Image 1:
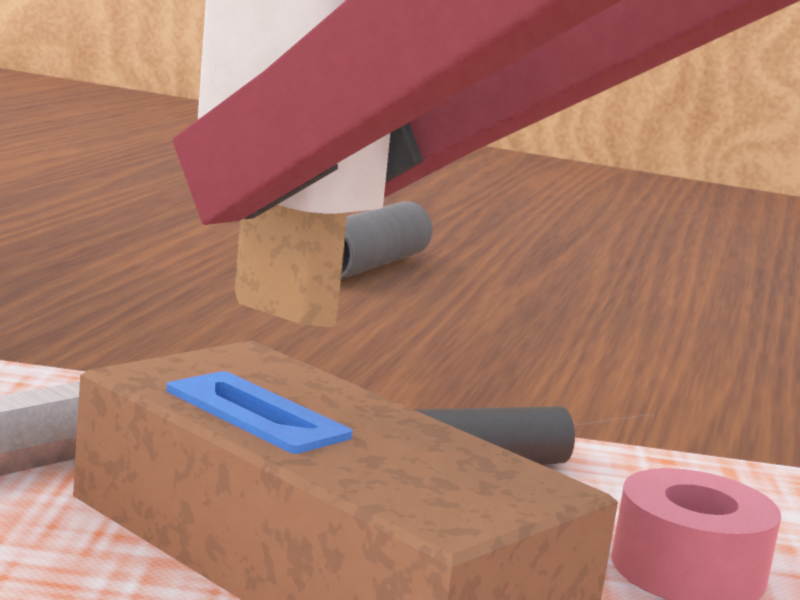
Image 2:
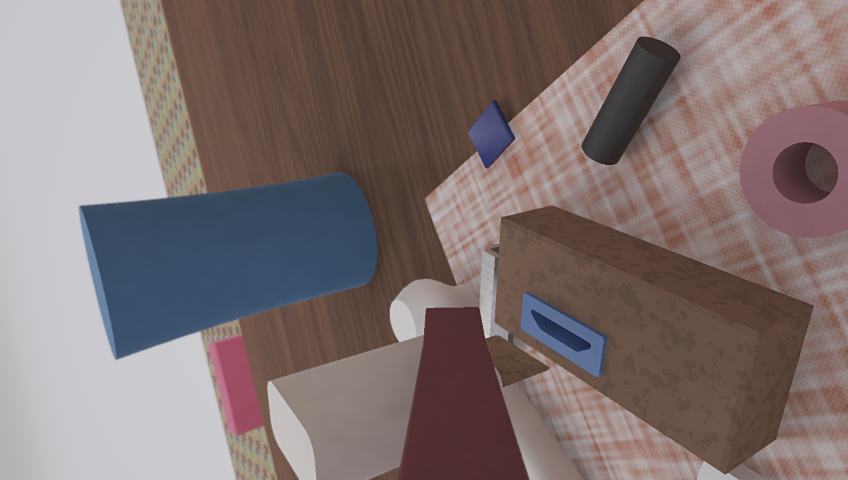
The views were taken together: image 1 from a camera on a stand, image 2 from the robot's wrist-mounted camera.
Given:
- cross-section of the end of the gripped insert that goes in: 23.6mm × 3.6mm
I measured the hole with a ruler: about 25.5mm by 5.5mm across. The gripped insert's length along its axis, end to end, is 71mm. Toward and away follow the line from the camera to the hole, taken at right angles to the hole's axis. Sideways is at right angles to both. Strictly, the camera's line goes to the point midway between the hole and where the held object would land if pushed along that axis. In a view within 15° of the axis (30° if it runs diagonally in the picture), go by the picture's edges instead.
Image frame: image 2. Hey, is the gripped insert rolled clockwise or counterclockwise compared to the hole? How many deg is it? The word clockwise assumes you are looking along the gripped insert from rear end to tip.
counterclockwise, 3 degrees
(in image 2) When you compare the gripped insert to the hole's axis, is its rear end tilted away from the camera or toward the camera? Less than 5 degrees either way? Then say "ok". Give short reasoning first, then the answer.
If it were straight, the gripped insert would be seen about 53° from end-on
It's seen about 54° from end-on
Its rear end leans 54 - 53 = 1° away from the camera, so its tip points toward the camera
Answer: ok
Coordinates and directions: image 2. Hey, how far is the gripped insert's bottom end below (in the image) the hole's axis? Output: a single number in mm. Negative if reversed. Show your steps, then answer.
Tip at [522, 355], hole at [558, 332]
Gap along the axis ≈ 17.7 mm
Pushed straight in, it lands at [565, 338]
Its miss has a component of 7.8 px down in the image
Scale that way ≈ 3.32 px/mm
Offset = 7.8 / 3.32 = 2.3 mm
Answer: 2.3
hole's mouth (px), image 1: [257, 406]
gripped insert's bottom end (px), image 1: [276, 312]
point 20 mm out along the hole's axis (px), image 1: [268, 294]
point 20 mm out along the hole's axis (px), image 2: [510, 351]
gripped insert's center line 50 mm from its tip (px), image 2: [370, 409]
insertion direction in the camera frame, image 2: [0.83, -0.20, 0.52]
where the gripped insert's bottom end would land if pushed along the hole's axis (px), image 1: [267, 412]
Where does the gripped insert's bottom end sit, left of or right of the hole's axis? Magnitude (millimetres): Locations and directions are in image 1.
right, 1.7 mm
